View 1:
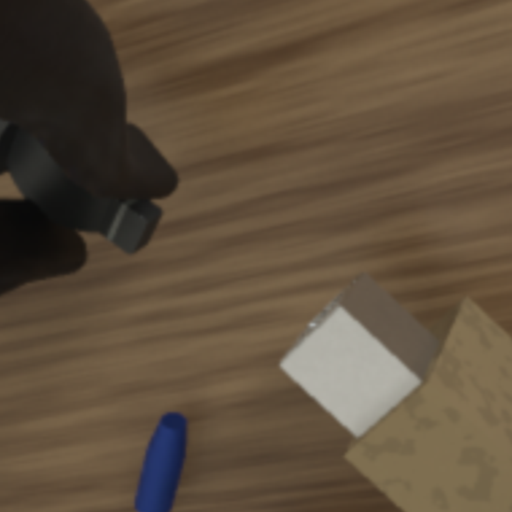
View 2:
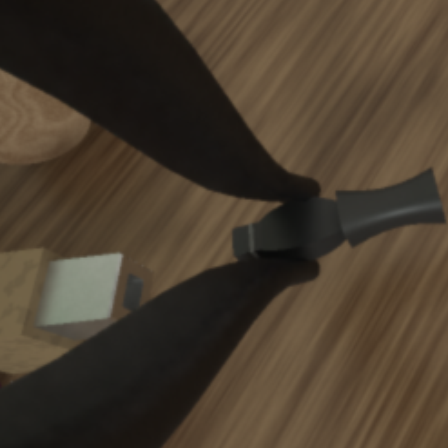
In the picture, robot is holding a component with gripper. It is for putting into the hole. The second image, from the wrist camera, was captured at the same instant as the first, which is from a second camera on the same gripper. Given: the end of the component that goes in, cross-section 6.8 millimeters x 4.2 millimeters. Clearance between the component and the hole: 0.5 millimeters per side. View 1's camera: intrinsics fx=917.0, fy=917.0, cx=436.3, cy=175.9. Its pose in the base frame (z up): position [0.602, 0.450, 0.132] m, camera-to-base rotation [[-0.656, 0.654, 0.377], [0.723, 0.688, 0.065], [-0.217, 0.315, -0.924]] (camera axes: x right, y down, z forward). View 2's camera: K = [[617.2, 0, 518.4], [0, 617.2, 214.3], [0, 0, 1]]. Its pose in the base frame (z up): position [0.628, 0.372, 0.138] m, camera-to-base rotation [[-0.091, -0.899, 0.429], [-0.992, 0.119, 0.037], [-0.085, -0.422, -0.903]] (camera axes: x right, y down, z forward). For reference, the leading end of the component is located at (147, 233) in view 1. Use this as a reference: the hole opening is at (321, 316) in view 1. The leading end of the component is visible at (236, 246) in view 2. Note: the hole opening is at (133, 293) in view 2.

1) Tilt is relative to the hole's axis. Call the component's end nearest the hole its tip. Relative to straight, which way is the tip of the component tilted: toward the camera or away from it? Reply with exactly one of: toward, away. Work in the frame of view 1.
toward
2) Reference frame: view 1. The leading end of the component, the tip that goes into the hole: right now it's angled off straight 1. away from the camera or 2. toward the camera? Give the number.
2
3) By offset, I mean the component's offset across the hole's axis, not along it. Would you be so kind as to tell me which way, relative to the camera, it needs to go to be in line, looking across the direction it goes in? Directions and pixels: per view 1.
Away from the camera
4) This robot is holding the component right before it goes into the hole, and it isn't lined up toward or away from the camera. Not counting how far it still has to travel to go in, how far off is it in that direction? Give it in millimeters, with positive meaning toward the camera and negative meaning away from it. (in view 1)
+3 mm
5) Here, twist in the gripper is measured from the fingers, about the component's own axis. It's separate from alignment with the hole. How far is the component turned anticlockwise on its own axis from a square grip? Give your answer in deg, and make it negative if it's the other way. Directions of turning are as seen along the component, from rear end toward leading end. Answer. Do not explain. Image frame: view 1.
-30
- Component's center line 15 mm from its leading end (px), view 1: (63, 171)
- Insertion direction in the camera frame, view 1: [0.72, 0.69, 0.06]
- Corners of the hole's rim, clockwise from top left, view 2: (128, 272), (144, 280), (138, 314), (122, 307)
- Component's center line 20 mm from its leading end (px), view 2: (333, 222)
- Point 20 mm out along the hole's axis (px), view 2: (224, 282)
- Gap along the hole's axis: 26 mm
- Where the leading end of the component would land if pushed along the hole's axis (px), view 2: (114, 261)
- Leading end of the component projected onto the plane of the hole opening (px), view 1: (284, 359)
